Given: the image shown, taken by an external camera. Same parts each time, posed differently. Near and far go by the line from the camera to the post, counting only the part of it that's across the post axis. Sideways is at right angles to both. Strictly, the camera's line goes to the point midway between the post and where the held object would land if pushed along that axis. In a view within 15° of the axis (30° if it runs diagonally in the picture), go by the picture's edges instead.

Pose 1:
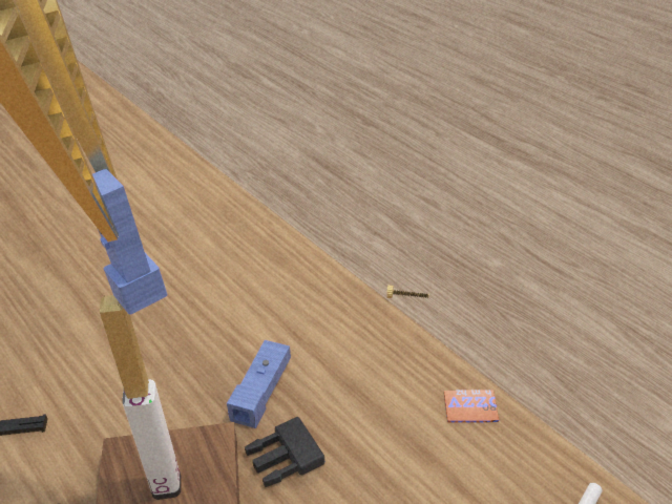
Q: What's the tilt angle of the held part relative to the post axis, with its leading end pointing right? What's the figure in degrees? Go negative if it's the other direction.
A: 3

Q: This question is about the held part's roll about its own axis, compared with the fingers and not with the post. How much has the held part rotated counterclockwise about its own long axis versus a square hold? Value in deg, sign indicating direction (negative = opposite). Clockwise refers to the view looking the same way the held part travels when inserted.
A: 29

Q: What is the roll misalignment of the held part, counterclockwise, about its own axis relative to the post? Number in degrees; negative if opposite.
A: 29

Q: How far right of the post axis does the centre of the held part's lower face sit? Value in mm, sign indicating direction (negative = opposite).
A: 13

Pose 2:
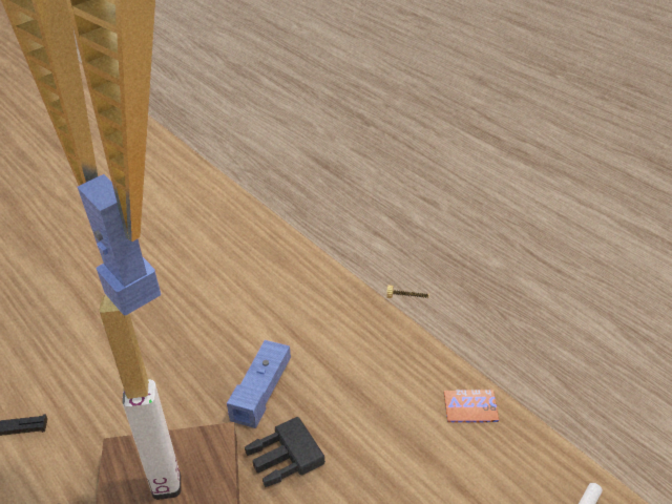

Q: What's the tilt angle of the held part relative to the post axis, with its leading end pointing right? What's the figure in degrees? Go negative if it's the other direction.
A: 1

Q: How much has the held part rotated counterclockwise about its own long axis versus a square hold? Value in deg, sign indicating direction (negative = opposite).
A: -9

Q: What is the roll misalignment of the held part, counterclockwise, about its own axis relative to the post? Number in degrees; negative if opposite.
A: 33

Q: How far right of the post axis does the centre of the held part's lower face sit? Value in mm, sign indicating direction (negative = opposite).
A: 10

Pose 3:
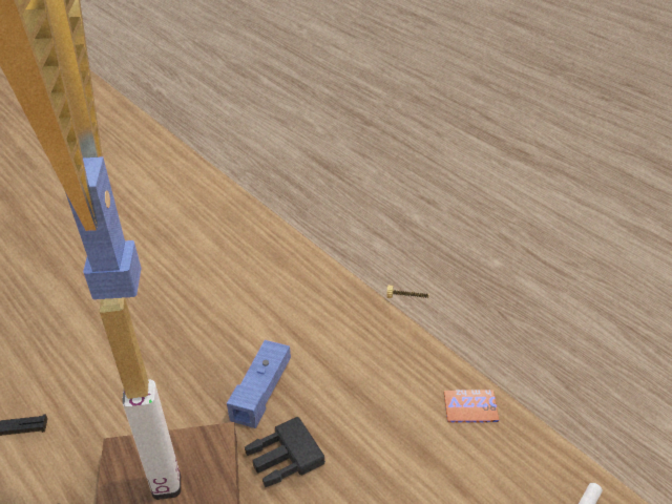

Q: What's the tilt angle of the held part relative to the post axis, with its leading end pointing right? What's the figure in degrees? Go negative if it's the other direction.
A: 0

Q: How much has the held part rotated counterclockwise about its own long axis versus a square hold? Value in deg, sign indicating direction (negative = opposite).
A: 0

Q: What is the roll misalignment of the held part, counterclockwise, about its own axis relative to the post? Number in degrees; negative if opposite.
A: -4

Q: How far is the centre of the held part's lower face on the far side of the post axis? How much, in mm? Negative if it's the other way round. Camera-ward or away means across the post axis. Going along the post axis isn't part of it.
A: -4

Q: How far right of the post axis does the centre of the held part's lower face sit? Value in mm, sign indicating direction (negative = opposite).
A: 4

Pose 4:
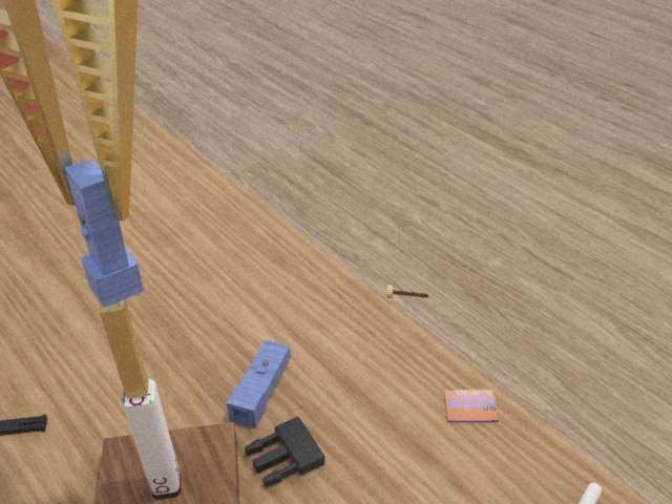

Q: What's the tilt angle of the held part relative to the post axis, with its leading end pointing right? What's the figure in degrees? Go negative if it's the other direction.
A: -1

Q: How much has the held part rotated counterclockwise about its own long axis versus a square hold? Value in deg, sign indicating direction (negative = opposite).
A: -29

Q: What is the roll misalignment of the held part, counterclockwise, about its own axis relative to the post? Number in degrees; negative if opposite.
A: 27

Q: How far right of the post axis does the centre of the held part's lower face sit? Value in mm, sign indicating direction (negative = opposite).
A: 4

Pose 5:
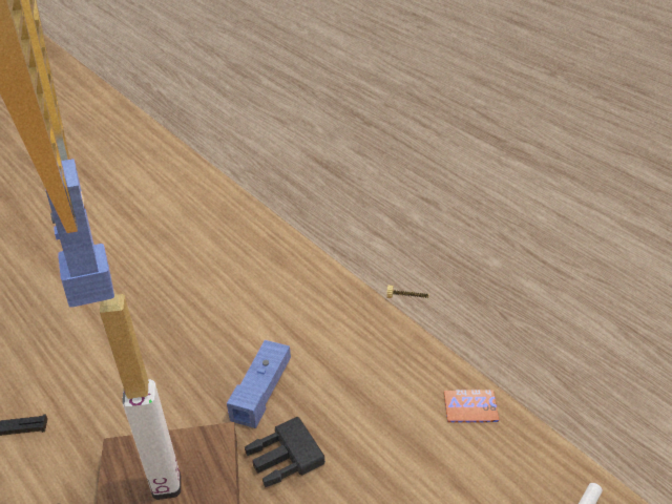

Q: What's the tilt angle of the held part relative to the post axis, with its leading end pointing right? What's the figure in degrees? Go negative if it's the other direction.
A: -2

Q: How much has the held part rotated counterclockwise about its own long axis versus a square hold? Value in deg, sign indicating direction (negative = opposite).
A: 4

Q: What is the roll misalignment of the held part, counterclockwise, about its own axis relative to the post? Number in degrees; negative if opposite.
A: 12

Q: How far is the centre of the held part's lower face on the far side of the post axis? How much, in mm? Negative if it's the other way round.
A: -3

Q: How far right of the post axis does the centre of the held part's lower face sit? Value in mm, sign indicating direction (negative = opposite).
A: -7

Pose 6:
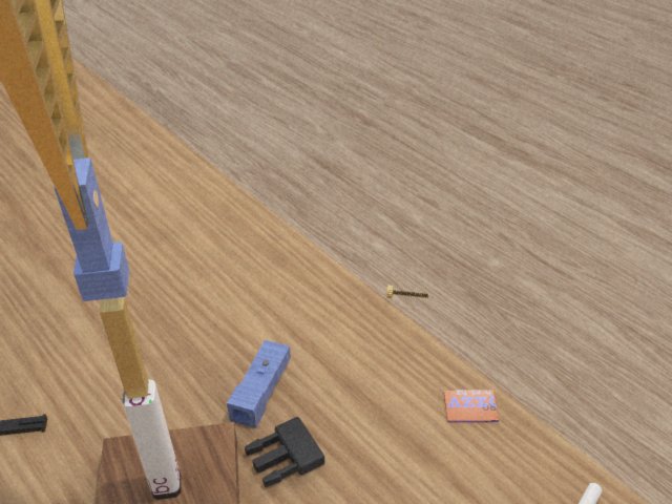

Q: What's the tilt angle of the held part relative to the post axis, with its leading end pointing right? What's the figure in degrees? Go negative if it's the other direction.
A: 0

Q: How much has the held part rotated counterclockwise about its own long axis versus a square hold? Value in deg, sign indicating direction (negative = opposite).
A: 0

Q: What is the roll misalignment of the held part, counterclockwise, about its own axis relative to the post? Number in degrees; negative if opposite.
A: 0

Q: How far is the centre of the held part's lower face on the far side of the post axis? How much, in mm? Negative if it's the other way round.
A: 0

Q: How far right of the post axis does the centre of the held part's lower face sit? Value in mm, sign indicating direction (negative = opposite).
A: 0

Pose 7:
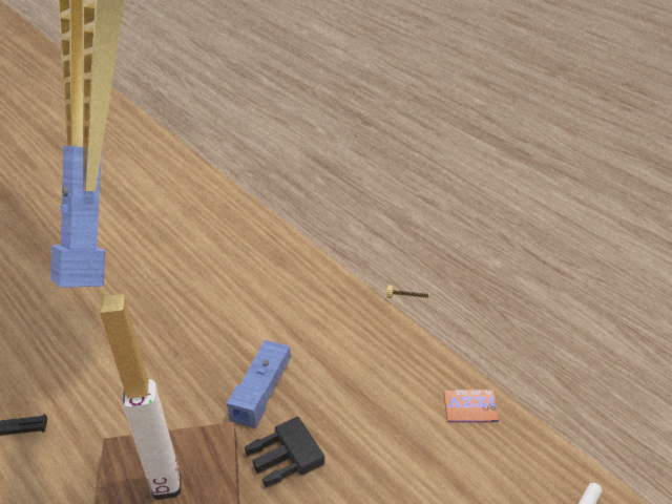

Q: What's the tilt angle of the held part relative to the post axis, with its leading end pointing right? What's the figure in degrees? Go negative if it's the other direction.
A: -19

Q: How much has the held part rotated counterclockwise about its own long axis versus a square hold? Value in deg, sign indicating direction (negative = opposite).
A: 0

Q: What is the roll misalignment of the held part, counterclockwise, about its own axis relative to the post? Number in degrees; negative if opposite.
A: 24

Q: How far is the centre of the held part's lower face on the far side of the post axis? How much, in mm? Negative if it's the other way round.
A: 8

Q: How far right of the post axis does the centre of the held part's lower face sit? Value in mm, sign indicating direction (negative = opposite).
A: -11

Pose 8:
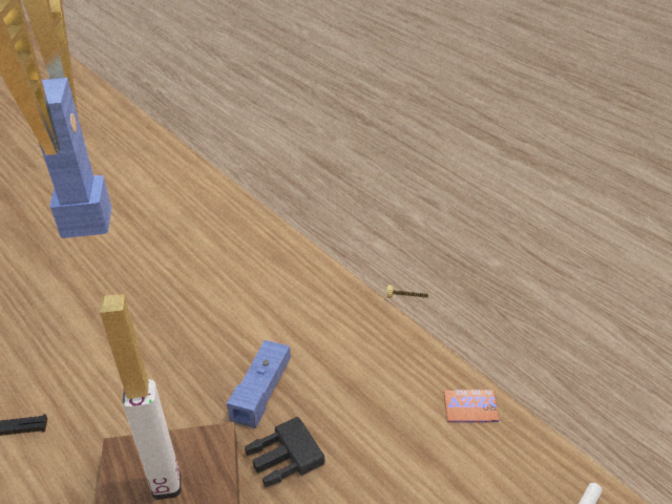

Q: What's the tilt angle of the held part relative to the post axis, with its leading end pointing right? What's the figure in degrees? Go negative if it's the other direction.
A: 0

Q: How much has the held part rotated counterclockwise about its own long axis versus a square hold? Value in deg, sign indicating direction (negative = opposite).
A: 10

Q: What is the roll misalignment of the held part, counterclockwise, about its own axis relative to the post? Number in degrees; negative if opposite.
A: 0

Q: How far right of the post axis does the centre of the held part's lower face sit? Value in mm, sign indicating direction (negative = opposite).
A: 0
